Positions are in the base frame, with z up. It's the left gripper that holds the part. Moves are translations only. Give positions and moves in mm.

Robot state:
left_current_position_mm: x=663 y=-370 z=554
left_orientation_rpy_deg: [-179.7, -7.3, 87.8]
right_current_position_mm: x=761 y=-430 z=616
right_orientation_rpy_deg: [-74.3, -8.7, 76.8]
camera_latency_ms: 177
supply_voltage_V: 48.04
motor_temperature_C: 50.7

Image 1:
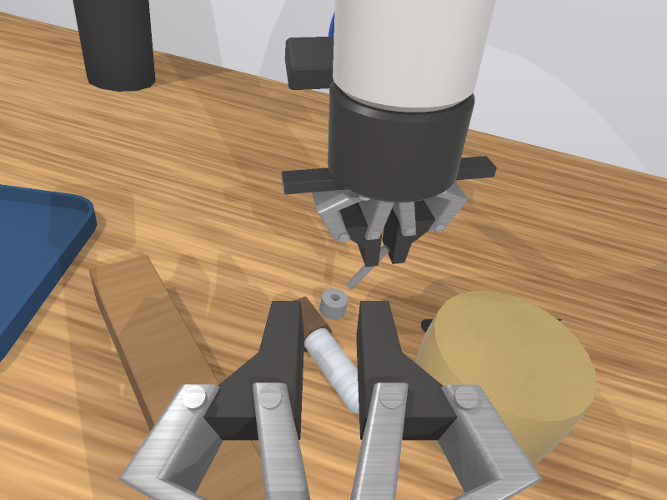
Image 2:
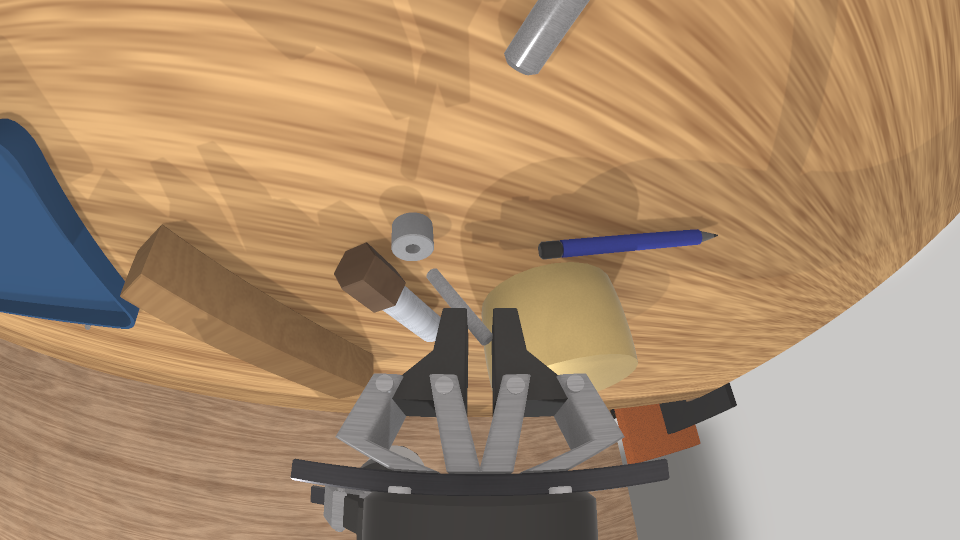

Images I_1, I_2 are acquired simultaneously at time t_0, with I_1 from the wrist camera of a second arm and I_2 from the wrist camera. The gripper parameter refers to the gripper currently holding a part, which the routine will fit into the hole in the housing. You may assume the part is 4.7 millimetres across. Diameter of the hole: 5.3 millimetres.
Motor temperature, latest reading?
50.7 C
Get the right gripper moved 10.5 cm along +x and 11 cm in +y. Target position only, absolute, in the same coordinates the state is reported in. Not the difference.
x=866 y=-320 z=616
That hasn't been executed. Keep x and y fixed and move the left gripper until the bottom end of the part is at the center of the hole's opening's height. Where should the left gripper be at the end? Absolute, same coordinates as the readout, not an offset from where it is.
x=663 y=-370 z=544
